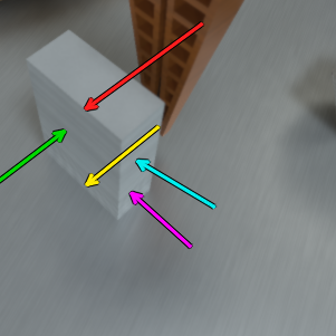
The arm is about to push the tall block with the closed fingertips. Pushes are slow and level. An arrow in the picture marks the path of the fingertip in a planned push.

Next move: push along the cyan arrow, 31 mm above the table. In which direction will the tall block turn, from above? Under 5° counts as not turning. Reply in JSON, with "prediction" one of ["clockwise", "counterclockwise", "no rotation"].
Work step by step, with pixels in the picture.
The push goes from (213, 206) to (138, 161).
In the picture, it goes mostly left.
The center of mass is at (95, 132).
The push's line passes through the center of mass.
Pushing left, through the center of mass, slides it with almost no turn.
Answer: {"prediction": "no rotation"}
